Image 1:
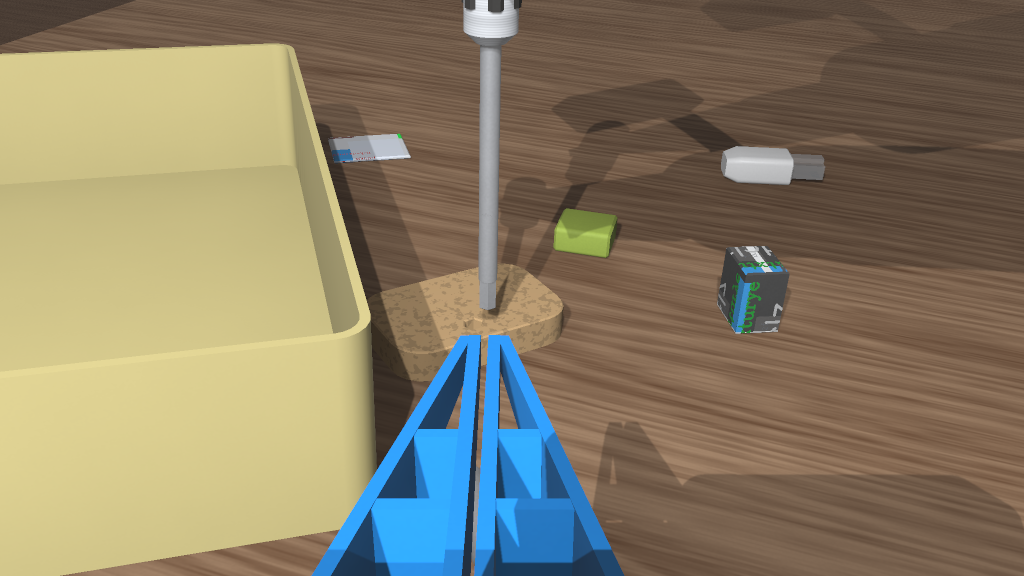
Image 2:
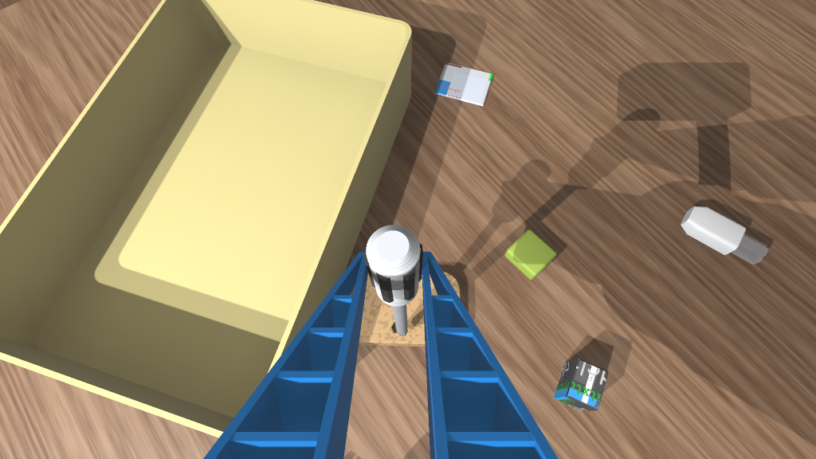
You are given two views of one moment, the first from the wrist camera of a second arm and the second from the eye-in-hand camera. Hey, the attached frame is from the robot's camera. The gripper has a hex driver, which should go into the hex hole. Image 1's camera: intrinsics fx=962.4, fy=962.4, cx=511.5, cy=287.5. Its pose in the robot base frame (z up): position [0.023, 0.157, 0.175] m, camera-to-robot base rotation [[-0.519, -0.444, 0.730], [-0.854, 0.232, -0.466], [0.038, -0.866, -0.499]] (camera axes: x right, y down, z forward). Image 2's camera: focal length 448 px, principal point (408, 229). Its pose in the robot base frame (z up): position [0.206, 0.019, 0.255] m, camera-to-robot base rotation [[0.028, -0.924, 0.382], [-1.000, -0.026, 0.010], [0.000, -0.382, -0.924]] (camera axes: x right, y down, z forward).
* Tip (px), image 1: (487, 306)
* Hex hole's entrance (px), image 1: (473, 323)
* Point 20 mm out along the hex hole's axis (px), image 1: (474, 268)
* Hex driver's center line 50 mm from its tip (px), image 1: (489, 157)
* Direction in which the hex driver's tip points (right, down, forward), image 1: [-0.02, 0.87, 0.50]
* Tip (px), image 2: (402, 331)
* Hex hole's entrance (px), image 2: (397, 327)
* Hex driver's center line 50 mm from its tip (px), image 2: (399, 309)
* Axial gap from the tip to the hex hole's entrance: 7.6 mm
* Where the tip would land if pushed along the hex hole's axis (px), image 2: (402, 334)
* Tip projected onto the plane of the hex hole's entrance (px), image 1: (486, 326)
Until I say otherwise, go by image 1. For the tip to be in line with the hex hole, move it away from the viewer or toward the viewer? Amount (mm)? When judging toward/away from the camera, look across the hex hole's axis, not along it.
Away, 1.7 mm
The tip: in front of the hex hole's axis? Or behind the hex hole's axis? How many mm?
In front, 1.7 mm
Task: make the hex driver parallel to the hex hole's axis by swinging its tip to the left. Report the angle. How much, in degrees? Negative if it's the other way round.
1
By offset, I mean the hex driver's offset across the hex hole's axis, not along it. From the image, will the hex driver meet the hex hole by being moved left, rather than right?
Yes
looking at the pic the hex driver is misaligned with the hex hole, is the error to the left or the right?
to the right
